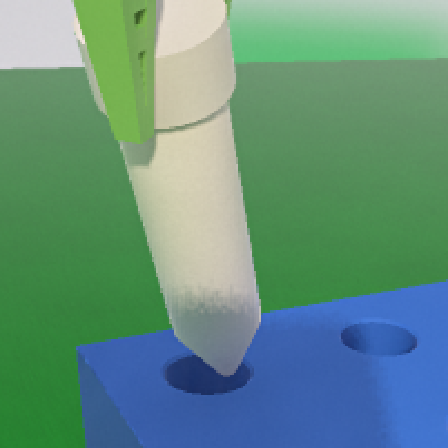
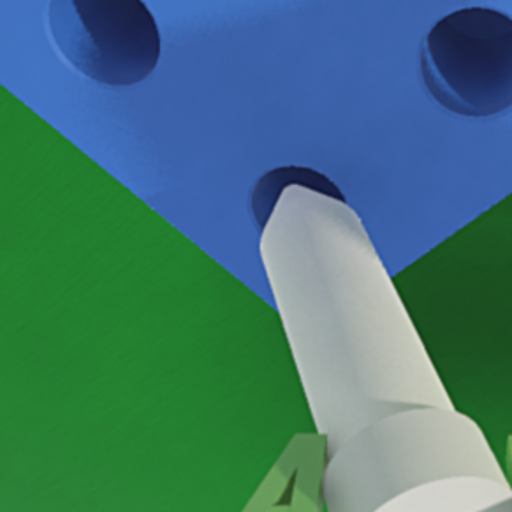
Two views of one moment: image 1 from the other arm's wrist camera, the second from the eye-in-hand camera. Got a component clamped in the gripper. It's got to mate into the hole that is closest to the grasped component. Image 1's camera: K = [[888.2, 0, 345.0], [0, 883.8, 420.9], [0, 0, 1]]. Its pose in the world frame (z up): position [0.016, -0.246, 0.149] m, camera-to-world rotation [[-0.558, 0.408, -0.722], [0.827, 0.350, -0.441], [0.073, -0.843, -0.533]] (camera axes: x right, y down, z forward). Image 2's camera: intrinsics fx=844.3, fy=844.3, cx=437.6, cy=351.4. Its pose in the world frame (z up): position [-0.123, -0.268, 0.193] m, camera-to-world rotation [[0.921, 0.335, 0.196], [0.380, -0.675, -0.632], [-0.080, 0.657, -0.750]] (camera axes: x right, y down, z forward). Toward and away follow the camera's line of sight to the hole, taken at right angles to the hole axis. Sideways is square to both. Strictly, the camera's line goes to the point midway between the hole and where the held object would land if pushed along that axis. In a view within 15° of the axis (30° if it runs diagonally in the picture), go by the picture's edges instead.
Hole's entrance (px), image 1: x=208, y=371
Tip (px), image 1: x=227, y=367
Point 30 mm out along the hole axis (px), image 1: x=206, y=254
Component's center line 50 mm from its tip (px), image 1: x=192, y=208
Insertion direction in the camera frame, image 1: [-0.07, 0.84, 0.53]
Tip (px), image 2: x=293, y=195
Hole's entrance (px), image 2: x=298, y=211
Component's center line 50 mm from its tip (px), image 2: x=356, y=349
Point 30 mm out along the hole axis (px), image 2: x=265, y=297
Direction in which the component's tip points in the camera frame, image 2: [-0.33, -0.63, 0.70]
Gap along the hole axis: 1.7 mm
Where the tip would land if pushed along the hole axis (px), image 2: x=295, y=191
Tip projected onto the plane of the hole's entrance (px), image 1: x=227, y=373
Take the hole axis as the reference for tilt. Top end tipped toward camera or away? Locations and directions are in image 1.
toward
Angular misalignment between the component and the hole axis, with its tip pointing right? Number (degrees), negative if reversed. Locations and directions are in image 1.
+8
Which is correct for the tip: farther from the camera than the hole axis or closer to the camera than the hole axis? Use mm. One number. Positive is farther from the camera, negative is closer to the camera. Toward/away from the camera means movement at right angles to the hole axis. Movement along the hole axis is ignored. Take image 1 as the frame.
-1.4
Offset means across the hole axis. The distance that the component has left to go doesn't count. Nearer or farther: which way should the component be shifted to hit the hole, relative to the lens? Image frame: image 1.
Farther
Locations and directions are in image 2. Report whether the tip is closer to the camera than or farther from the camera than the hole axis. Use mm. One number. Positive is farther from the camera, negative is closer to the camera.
-4.3
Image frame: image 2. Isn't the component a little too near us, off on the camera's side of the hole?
Yes
